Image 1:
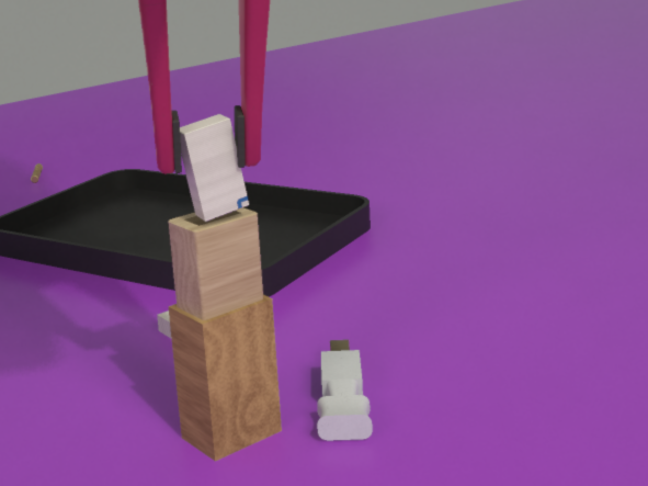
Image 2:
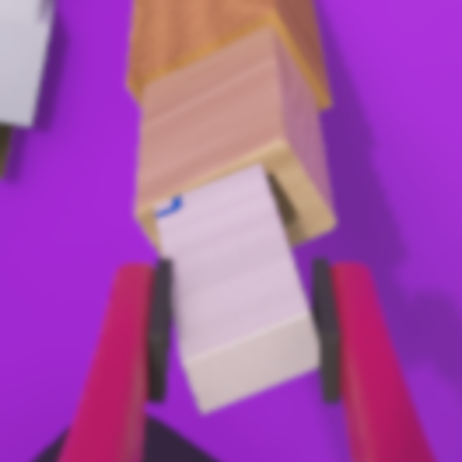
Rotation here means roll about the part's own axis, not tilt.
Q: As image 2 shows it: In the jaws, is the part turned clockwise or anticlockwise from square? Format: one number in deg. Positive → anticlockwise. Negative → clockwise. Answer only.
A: 17.5
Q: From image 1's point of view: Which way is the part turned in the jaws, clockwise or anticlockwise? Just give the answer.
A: Anticlockwise
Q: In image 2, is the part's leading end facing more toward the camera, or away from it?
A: Away
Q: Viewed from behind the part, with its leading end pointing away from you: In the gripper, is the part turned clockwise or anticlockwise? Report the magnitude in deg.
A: Anticlockwise, 17.5 degrees
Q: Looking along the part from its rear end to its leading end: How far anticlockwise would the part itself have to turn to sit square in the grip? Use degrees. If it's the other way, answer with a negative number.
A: -17.5
